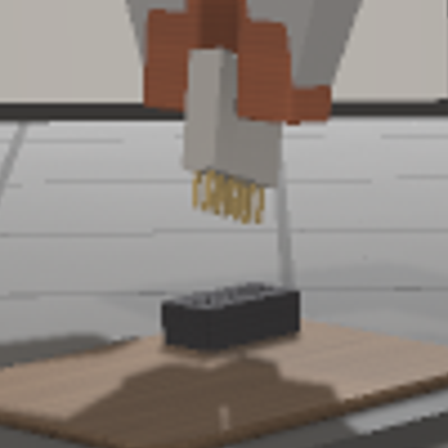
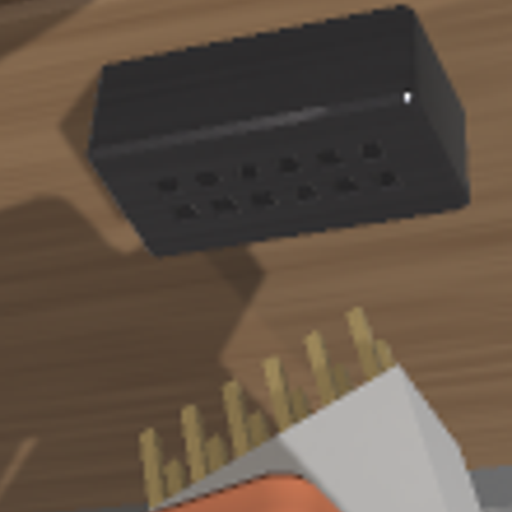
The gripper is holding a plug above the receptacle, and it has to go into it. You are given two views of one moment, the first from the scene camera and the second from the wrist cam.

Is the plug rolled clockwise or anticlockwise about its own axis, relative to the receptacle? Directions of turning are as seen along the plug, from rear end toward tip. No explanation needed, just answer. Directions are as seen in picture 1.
anticlockwise
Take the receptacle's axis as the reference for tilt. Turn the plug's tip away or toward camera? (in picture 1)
away
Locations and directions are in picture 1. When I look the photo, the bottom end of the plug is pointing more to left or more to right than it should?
left
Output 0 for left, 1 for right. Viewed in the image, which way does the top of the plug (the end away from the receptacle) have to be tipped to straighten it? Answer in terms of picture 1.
0
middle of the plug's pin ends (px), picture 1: (227, 215)
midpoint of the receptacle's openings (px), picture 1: (230, 295)
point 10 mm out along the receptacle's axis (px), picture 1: (228, 230)
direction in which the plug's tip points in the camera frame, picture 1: [-0.08, 1.00, 0.03]
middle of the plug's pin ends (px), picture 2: (264, 391)
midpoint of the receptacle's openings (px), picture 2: (275, 184)
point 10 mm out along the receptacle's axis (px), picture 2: (266, 348)
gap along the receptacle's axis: 12.3 mm
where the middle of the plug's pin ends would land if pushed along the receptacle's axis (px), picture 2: (275, 184)
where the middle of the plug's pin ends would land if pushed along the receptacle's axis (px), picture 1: (230, 295)
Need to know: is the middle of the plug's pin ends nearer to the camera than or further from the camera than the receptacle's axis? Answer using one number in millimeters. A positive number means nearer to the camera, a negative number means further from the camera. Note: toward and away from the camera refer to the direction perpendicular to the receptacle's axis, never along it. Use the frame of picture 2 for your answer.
0.0
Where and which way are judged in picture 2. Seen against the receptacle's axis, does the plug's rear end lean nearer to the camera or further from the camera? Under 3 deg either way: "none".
nearer
